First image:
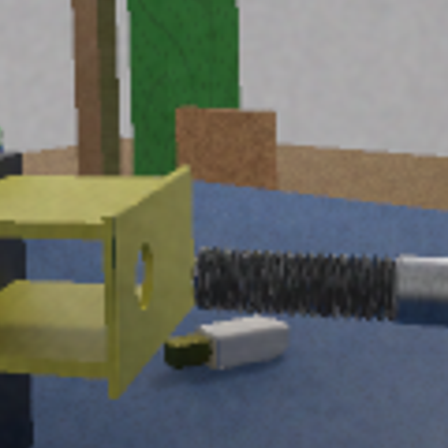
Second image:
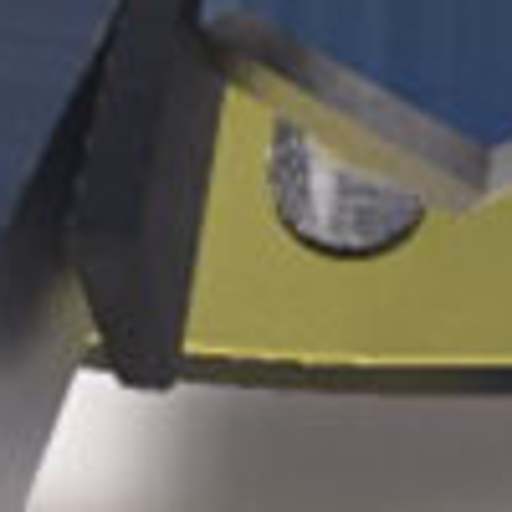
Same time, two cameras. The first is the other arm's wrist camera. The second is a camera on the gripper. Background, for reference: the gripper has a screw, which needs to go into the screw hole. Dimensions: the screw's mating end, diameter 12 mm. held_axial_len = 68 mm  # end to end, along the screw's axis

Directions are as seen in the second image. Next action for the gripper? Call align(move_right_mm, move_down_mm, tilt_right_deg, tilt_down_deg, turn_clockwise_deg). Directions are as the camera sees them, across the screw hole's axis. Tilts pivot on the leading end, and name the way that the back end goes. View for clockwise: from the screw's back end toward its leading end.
align(0.1, 0.0, -4, 0, 0)
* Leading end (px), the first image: [200, 278]
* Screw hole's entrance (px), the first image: [145, 275]
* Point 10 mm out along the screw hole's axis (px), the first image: [197, 278]
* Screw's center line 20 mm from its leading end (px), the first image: [308, 284]
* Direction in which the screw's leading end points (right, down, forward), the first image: [-0.93, 0.00, 0.36]
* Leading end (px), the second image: [348, 173]
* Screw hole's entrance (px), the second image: [350, 192]
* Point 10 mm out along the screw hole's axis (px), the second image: [350, 174]
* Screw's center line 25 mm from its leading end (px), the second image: [378, 116]
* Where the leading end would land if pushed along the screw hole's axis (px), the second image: [348, 191]
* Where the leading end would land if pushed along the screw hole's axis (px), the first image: [145, 275]
